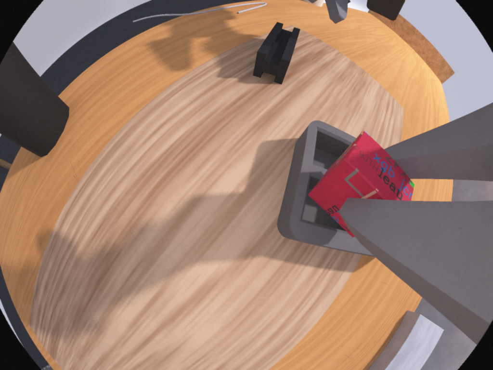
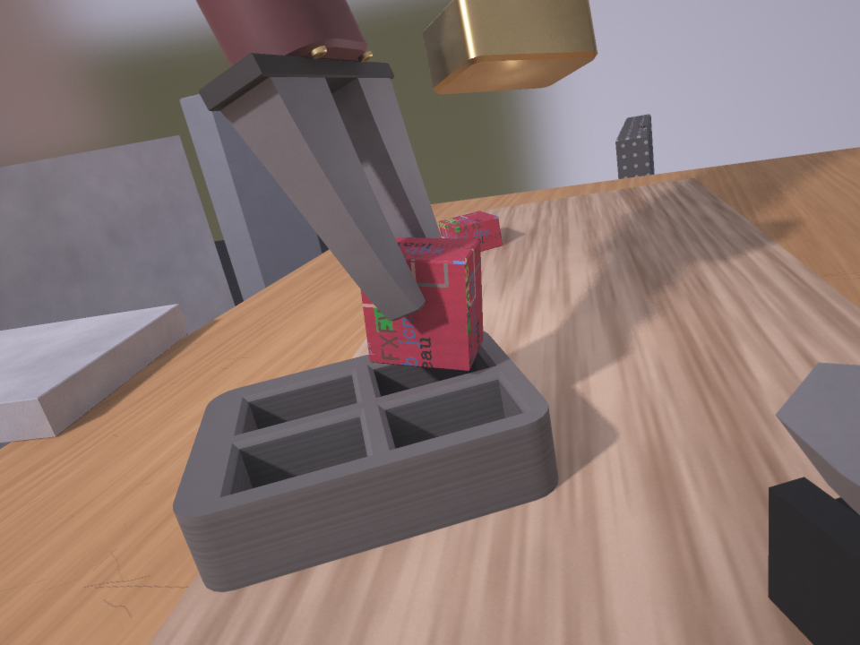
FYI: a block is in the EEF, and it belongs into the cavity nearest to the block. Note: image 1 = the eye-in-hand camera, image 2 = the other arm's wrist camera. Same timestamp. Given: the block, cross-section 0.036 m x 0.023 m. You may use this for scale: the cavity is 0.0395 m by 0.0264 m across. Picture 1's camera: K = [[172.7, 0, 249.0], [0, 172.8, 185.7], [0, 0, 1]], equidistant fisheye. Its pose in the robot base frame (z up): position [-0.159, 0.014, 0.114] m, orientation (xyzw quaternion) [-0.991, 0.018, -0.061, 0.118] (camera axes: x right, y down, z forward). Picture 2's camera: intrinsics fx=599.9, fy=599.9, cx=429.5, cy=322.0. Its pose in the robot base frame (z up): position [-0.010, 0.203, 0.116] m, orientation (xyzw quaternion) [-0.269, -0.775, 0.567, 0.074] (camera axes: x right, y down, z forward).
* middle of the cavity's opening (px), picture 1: (336, 205)
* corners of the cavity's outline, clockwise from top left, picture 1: (312, 175), (361, 194), (355, 233), (303, 218)

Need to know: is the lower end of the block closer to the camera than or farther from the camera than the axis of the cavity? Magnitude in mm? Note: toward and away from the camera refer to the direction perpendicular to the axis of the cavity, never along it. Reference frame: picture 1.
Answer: 0.2 mm closer
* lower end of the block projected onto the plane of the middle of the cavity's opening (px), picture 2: (430, 365)
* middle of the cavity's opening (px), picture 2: (428, 365)

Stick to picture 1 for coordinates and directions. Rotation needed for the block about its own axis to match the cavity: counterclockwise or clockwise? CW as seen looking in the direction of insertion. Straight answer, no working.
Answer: counterclockwise

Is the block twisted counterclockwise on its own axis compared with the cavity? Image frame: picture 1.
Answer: no

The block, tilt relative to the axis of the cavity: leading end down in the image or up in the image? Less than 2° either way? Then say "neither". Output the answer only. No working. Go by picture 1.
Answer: down
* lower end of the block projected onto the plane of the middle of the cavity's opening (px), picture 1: (335, 203)
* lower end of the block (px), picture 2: (428, 351)
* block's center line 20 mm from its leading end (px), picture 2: (424, 301)

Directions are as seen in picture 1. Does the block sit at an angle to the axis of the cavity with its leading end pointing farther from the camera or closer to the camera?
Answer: farther

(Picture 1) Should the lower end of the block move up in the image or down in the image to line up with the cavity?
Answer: down

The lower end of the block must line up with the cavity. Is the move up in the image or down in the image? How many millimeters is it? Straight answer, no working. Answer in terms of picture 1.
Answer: 1.1 mm down
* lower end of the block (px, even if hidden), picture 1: (340, 202)
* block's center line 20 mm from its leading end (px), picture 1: (360, 190)
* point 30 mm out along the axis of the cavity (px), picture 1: (370, 196)
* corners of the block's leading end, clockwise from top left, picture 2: (392, 334), (481, 341), (468, 371), (372, 362)

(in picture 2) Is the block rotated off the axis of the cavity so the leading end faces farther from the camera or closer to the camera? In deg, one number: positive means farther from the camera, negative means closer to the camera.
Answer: 6

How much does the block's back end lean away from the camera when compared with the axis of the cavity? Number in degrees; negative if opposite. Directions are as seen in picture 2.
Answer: -6
